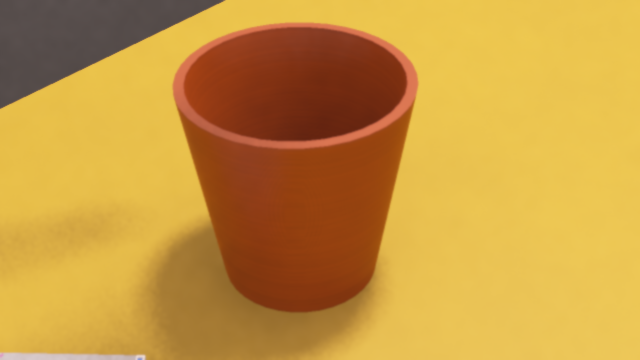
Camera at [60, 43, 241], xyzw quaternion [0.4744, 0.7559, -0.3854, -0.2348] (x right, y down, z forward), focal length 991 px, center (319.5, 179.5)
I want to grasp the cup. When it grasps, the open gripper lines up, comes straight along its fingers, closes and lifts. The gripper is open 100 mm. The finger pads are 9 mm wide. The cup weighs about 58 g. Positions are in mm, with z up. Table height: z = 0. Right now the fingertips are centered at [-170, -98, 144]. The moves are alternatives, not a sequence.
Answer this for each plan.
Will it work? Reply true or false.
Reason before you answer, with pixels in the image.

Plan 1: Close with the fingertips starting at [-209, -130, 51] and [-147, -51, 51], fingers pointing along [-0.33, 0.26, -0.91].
Open fingertips: [225, 85] and [348, 239]
Their height above the table: 51 mm
Way in: clear.
The fingers overlap it by 31 mm from their tips.
Width at the pads: 73 mm
Once gripped, the pads press on it about 15° from head-on.
Weight: about 58 g
Center of mass: [298, 182]
The pads can hold that.
Answer: true

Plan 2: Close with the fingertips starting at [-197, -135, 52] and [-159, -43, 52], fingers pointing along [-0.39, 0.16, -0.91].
Open fingertips: [196, 95] and [388, 223]
Their height above the table: 52 mm
Way in: clear.
The fingers overlap it by 30 mm from their tips.
Width at the pads: 74 mm
Once gripped, the pads press on it about 20° from head-on.
Weight: about 58 g
Center of mass: [298, 182]
The pads can hold that.
Answer: true
